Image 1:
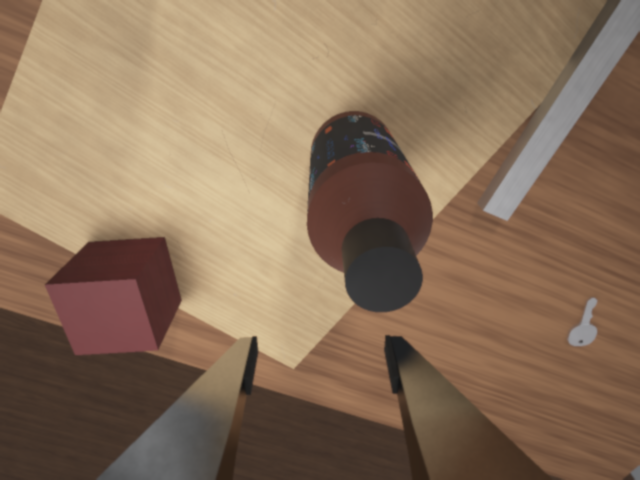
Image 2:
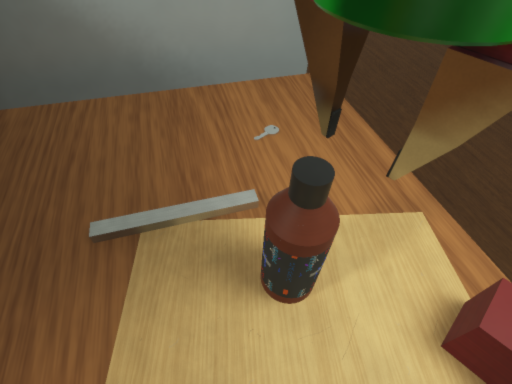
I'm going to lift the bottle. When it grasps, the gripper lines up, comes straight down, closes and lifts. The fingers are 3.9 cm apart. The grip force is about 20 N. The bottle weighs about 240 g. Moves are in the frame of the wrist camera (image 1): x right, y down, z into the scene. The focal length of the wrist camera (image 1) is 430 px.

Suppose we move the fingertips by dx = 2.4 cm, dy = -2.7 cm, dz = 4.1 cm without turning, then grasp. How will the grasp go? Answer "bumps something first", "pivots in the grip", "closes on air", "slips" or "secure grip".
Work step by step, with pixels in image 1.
Open fingertips: (332, 252) and (428, 251)
Their height above the table: 13.8 cm
Way in: clear.
The fingers overlap it by 2.2 cm from their tips.
Width at the pads: 2.7 cm
Once gripped, the pads press on it head-on.
Weight: about 240 g
Center of mass: (360, 188), 0.1 cm horizontally from the middle of where it's gripped
The pads can hold that.
Answer: secure grip

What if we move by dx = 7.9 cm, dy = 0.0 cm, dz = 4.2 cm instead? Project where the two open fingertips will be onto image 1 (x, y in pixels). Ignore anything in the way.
(467, 318) and (564, 317)

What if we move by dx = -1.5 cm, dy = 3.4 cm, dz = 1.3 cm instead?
(218, 432) and (333, 431)

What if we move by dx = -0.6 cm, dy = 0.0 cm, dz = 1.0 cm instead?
(245, 336) and (362, 335)

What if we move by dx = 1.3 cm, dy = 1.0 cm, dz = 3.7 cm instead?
(304, 346) and (403, 345)

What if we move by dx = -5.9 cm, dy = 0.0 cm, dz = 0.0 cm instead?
(67, 343) and (193, 342)

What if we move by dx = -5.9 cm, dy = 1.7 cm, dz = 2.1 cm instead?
(102, 377) and (211, 376)
